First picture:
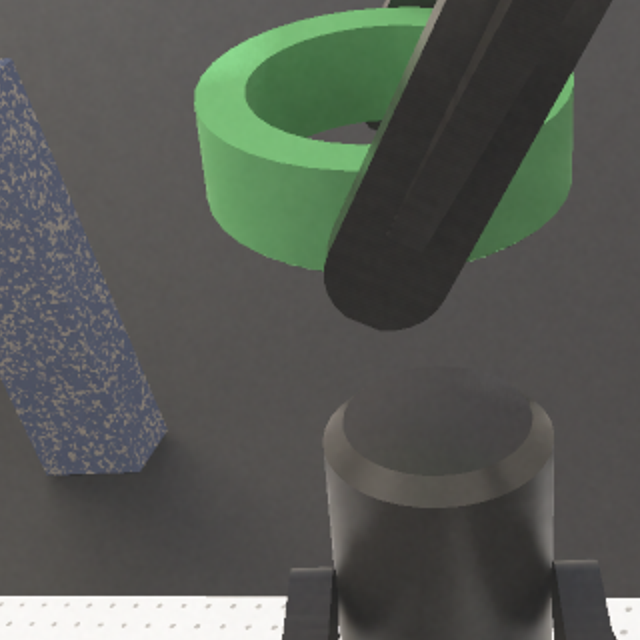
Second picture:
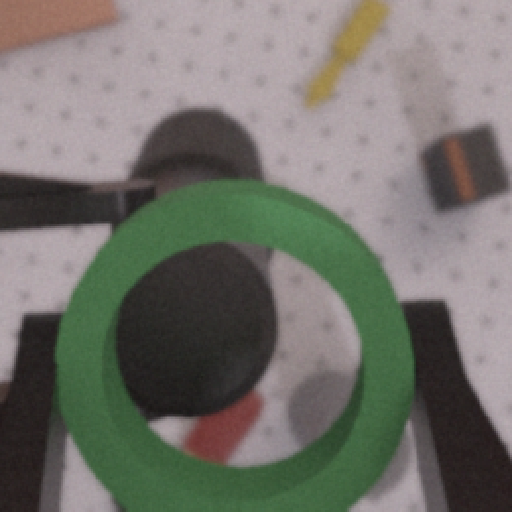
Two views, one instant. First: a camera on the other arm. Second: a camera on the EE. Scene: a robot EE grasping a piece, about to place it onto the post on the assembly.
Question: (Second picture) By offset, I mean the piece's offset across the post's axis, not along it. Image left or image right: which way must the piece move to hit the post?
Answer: Image left
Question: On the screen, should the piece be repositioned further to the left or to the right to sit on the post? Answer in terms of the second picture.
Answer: It should be repositioned further to the left.
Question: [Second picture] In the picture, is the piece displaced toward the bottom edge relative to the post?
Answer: No
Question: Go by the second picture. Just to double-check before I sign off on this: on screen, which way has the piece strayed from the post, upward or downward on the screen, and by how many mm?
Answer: Upward, 4 mm
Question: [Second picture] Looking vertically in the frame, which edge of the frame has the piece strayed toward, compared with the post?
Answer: The top edge
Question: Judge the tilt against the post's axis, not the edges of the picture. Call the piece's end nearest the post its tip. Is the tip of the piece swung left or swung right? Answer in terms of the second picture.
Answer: It's swung right.
